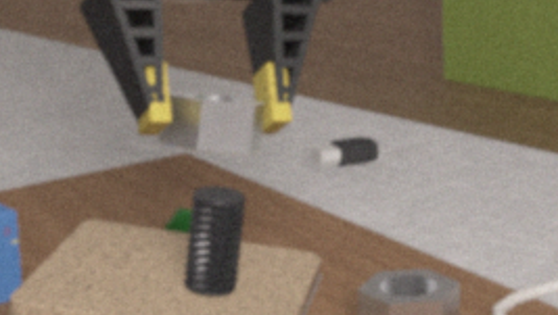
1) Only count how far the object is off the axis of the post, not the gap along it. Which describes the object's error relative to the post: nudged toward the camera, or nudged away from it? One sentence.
It's nudged toward the camera.

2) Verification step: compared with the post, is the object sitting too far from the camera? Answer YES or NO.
NO

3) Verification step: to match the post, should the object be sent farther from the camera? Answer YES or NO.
YES

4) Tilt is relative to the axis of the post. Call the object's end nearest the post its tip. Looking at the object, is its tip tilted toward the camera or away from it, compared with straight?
toward

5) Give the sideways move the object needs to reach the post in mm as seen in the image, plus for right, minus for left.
+6 mm

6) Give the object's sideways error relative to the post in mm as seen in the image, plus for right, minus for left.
-6 mm

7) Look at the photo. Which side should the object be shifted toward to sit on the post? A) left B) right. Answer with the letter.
B
